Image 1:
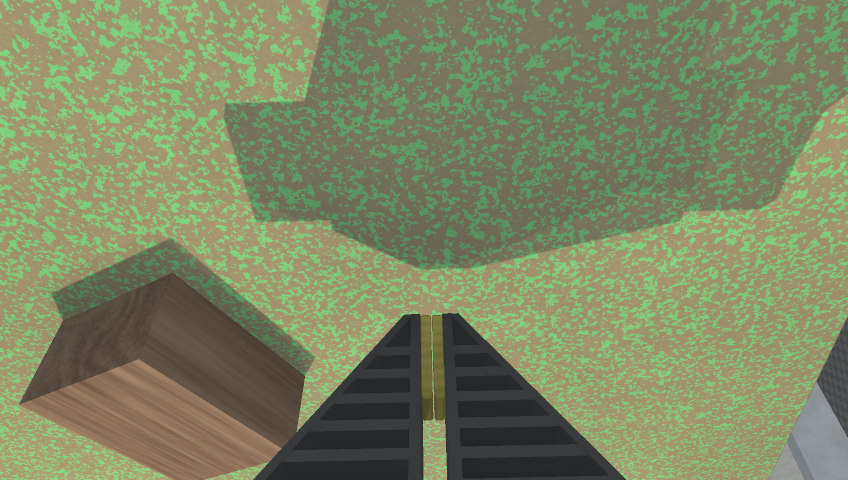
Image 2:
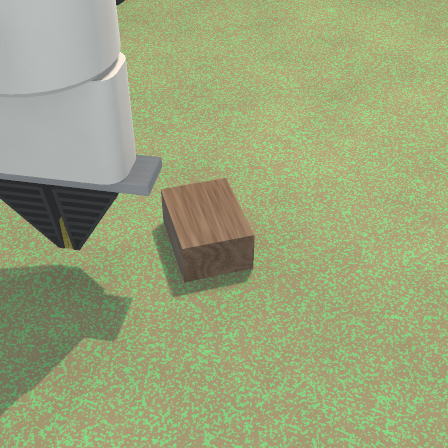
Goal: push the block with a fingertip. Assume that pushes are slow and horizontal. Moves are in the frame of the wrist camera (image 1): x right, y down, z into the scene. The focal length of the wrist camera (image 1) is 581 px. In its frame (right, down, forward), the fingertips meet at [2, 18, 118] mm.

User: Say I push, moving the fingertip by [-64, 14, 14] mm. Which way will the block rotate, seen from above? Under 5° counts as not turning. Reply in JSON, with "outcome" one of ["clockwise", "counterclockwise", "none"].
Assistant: {"outcome": "counterclockwise"}

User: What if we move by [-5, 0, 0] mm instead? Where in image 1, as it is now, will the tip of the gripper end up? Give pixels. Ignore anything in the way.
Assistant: [408, 327]
